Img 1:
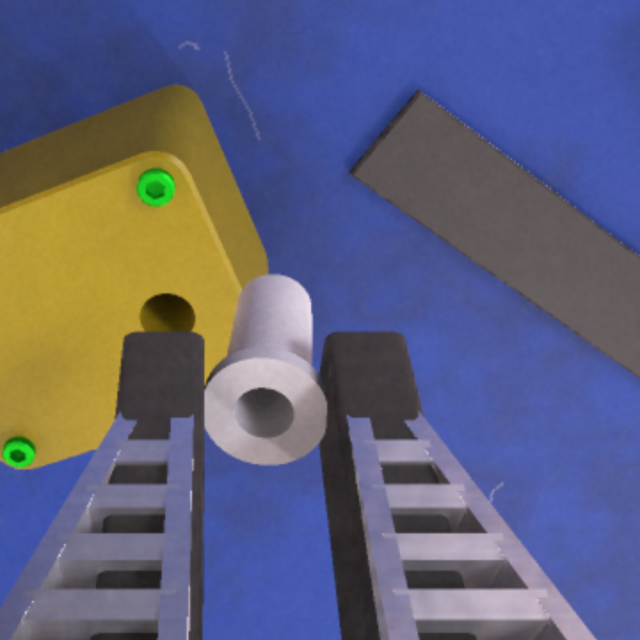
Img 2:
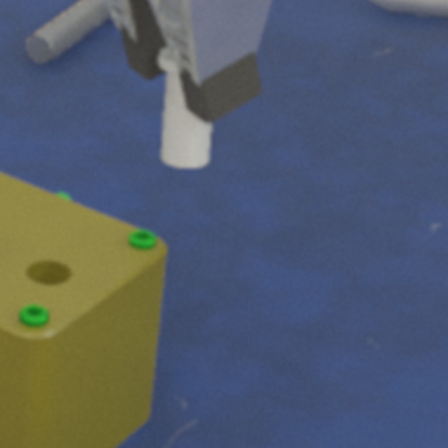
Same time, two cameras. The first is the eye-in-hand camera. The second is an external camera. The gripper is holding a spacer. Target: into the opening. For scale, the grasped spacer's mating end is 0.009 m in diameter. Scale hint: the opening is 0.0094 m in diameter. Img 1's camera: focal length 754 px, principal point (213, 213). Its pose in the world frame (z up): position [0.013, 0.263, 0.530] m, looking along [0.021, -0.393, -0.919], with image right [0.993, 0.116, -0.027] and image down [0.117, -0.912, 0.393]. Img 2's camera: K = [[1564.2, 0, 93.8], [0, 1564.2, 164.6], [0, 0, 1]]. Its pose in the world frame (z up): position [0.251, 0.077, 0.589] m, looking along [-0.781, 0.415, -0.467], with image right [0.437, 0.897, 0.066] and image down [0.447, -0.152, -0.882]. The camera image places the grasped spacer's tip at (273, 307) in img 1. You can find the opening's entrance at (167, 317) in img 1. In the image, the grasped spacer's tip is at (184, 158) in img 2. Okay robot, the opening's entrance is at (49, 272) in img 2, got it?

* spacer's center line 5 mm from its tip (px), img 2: (186, 134)
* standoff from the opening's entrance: 0.0292 m
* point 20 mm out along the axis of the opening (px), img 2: (54, 186)
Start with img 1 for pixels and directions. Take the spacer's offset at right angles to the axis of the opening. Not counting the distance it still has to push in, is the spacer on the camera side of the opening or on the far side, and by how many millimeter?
On the camera side, 20.0 mm.
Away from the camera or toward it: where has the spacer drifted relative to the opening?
Toward it
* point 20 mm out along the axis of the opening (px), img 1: (155, 390)
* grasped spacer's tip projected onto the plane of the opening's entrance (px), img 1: (265, 212)
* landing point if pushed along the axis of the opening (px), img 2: (171, 287)
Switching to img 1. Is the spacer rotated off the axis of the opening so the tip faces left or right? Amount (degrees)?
right, 5.4 degrees
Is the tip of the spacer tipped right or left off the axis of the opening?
right
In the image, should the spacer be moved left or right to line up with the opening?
Left
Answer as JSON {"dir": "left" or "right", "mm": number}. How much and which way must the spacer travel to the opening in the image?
{"dir": "left", "mm": 14.8}
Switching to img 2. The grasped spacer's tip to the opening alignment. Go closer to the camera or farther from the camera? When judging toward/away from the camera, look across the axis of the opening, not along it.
farther
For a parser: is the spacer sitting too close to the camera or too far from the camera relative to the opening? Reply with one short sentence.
It is too close to the camera.
